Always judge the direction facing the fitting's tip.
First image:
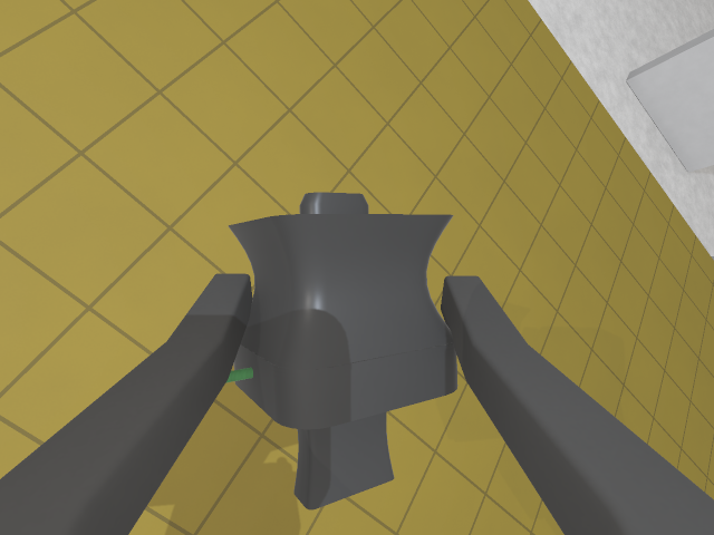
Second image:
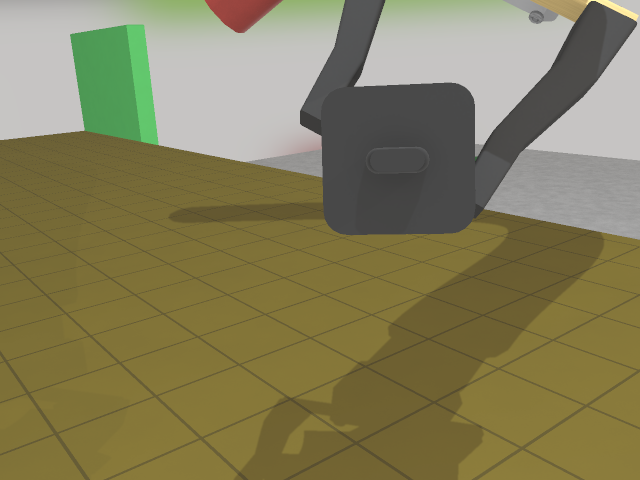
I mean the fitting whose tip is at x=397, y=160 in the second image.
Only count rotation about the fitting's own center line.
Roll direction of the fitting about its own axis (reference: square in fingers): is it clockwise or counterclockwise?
Counterclockwise
